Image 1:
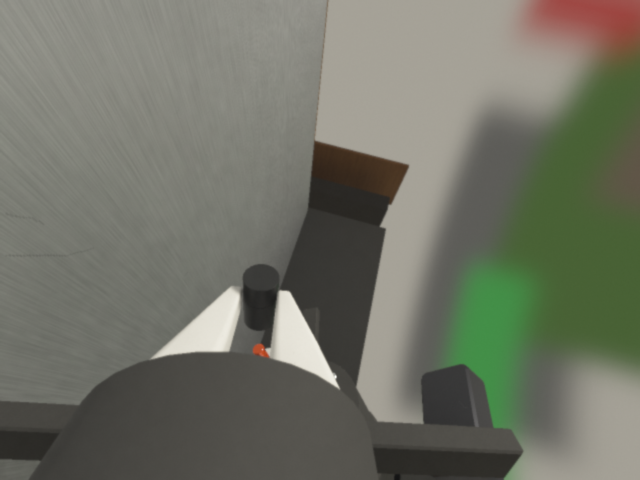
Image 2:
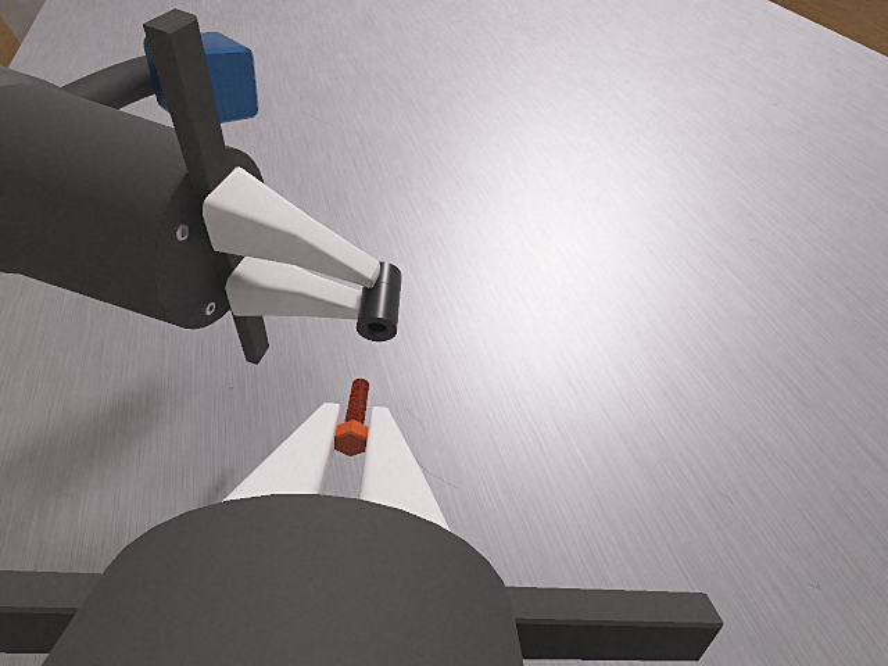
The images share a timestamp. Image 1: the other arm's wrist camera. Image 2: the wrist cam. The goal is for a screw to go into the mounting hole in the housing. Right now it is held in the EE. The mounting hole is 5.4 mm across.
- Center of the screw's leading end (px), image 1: [257, 348]
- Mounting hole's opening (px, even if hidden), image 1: [259, 316]
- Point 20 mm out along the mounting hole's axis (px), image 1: [258, 343]
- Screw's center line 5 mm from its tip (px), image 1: [261, 354]
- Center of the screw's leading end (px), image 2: [360, 384]
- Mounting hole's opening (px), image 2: [376, 329]
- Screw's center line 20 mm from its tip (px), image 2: [352, 435]
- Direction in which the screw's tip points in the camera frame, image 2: [-0.05, -0.54, 0.84]
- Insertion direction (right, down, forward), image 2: [0.01, -0.80, 0.60]
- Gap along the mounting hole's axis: 19.9 mm
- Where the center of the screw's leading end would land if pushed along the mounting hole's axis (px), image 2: [368, 329]
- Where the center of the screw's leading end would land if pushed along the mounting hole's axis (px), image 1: [258, 322]
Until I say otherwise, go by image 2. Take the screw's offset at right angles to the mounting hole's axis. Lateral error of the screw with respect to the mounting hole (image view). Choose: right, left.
Left
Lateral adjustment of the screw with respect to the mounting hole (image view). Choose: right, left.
Right
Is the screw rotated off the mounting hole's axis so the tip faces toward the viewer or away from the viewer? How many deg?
Away, 21°
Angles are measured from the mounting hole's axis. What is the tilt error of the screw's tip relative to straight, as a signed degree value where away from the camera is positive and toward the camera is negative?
+21°
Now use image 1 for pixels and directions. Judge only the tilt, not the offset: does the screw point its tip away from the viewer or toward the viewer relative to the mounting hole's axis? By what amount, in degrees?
Away, 3°
